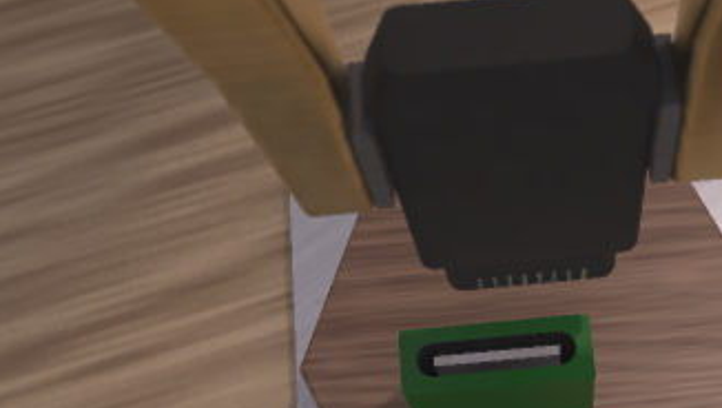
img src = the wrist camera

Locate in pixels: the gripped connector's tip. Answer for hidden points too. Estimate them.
(531, 268)

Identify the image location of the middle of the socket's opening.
(496, 353)

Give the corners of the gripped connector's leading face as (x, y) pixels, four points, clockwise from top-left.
(447, 260), (612, 244), (615, 277), (449, 293)

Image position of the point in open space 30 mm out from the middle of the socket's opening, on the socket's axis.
(479, 273)

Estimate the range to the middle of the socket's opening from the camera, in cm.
16.2 cm

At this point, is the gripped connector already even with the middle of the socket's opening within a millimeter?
No

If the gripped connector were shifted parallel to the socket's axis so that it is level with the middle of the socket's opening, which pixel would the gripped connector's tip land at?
(534, 305)

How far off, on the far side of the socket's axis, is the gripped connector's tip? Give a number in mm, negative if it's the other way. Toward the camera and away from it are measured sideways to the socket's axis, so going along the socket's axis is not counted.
7.0

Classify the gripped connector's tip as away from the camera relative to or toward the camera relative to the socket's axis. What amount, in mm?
Away, 7.0 mm

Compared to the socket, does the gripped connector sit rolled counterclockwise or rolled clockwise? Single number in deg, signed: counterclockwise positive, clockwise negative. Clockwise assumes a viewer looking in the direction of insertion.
0.0

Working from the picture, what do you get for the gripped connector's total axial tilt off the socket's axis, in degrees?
0.2 degrees
